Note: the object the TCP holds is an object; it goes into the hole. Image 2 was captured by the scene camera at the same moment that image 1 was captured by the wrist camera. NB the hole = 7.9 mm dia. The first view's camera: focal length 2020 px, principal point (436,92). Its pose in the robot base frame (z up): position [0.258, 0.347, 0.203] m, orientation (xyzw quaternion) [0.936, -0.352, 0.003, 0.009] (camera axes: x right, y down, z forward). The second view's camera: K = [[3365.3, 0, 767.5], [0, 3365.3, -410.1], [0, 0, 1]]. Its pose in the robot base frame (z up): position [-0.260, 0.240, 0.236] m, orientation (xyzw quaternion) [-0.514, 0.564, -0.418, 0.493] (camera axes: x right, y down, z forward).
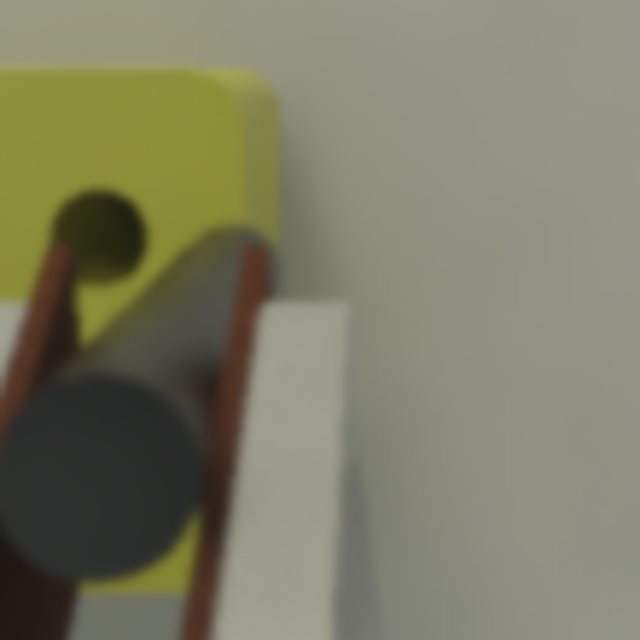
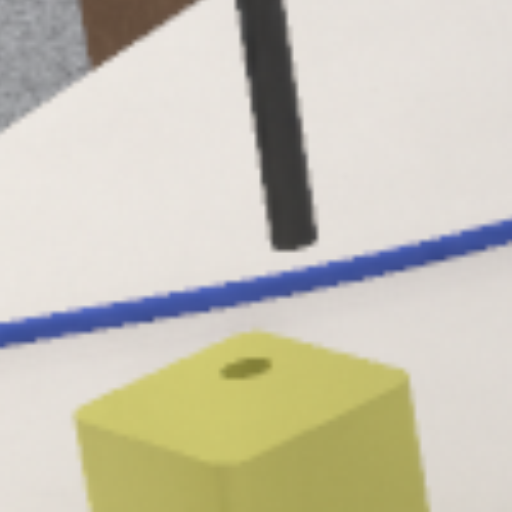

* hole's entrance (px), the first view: (98,238)
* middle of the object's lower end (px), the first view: (231,275)
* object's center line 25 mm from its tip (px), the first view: (204,317)
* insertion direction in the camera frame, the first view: [-0.01, -0.02, 1.00]
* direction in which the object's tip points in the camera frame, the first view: [-0.04, -0.01, 1.00]
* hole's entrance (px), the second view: (246,368)
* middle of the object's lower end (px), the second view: (294,242)
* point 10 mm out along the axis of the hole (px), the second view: (236,307)
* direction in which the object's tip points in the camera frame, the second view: [0.12, 0.98, 0.14]
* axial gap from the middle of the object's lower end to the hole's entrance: 16 mm
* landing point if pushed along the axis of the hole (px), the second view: (310,341)
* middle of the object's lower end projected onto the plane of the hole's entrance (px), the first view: (249,253)
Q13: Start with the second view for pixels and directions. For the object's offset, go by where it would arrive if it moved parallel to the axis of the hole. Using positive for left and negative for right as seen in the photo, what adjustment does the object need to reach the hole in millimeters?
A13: +10 mm
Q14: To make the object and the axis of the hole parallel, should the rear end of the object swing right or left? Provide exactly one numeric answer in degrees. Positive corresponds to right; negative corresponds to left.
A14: -1
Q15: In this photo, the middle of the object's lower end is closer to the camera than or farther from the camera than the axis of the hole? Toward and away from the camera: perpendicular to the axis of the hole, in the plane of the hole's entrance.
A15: farther
